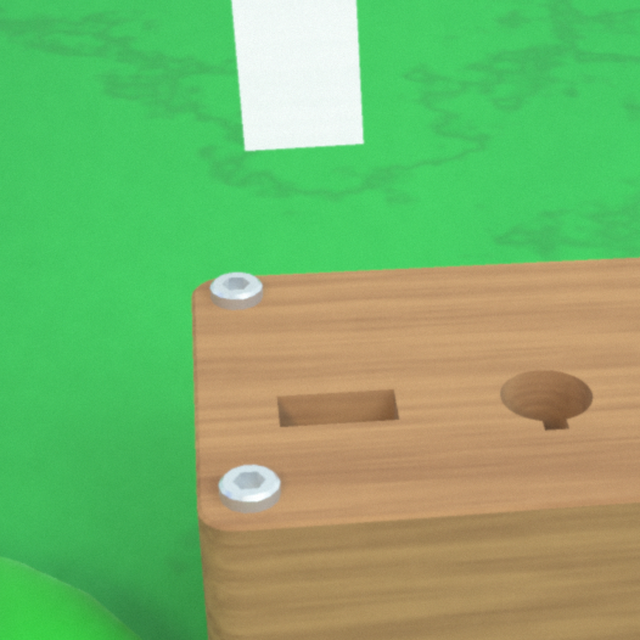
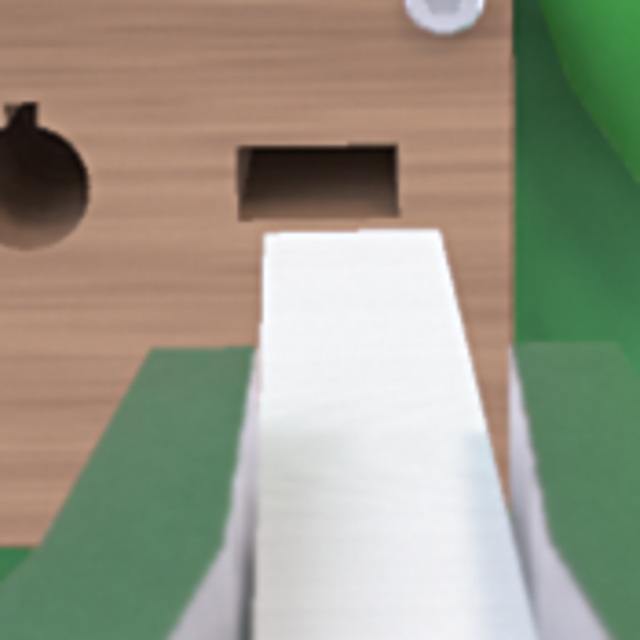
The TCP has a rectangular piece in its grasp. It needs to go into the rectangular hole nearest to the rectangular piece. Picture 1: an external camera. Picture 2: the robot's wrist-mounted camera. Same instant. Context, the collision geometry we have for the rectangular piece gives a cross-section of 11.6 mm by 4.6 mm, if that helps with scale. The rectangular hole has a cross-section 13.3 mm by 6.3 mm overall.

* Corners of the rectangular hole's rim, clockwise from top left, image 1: (276, 396), (393, 389), (399, 419), (279, 427)
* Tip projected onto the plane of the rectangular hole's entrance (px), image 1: (313, 420)
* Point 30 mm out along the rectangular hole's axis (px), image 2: (311, 279)
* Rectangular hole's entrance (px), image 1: (337, 407)
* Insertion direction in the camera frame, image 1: [-0.05, 0.82, 0.56]
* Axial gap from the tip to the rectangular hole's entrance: 3.44 cm

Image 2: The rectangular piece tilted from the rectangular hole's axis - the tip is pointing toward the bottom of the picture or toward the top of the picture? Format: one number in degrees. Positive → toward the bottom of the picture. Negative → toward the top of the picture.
-1
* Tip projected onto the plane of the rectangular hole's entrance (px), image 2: (352, 155)
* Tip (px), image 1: (303, 137)

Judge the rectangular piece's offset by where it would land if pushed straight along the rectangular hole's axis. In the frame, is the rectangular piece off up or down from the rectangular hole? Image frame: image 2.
up

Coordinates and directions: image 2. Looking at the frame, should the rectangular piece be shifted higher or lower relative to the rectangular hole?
Lower
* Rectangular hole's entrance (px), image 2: (318, 182)
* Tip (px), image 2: (352, 265)

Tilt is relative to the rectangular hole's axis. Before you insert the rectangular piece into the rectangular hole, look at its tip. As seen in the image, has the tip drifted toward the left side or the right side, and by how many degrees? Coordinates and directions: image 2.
The left side, 2 degrees

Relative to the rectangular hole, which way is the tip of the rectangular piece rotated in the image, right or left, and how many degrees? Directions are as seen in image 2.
Left, 2 degrees

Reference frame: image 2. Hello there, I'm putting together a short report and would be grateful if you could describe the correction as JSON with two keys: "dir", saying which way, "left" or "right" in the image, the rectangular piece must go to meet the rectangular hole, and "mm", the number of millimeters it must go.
{"dir": "left", "mm": 2.8}

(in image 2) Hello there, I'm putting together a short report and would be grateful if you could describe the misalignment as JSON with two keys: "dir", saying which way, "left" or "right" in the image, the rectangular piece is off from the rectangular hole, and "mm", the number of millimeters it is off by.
{"dir": "right", "mm": 2.8}
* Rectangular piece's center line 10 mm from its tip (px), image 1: (296, 42)
